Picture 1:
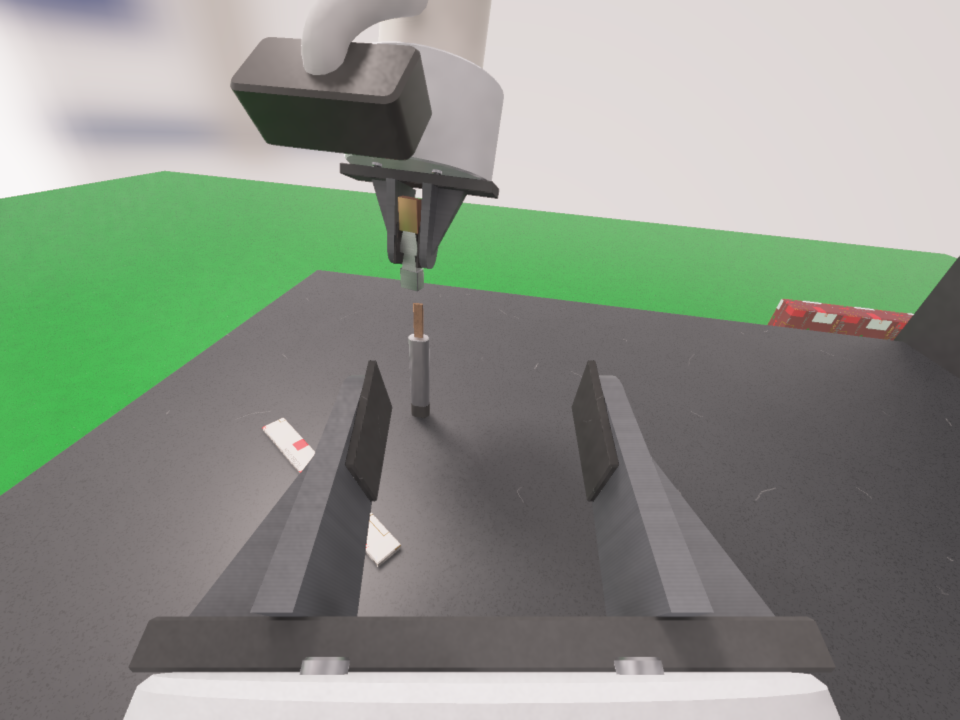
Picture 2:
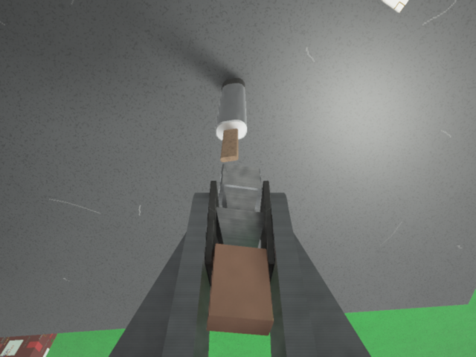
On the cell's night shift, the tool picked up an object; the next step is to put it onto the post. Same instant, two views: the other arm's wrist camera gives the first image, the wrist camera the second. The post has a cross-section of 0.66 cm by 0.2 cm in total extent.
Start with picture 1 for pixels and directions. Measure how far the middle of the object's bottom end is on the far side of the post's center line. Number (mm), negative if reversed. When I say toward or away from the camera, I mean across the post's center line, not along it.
2.0

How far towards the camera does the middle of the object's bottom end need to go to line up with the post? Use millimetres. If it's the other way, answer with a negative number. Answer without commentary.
2.0

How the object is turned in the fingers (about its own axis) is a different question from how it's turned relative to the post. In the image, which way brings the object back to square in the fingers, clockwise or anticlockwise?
anticlockwise

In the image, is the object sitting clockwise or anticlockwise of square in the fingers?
clockwise

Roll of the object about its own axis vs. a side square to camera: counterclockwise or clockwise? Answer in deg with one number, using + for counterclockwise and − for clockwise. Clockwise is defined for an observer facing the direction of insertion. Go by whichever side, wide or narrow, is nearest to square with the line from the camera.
-32

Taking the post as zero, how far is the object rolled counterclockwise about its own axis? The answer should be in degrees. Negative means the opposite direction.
-18
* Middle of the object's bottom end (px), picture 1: (412, 287)
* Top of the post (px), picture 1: (418, 303)
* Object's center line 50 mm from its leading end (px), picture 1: (409, 204)
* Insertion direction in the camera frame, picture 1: [-0.07, 0.83, 0.56]
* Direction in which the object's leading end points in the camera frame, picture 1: [-0.07, 0.83, 0.56]
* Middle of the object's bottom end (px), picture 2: (239, 175)
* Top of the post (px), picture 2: (229, 159)
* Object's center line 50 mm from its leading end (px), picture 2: (239, 310)
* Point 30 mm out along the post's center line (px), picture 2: (226, 210)
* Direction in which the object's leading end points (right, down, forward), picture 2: [0.00, -0.55, 0.83]
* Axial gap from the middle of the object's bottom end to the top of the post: 10.4 mm
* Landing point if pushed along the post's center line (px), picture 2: (239, 160)
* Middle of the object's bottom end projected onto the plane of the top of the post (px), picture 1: (412, 302)
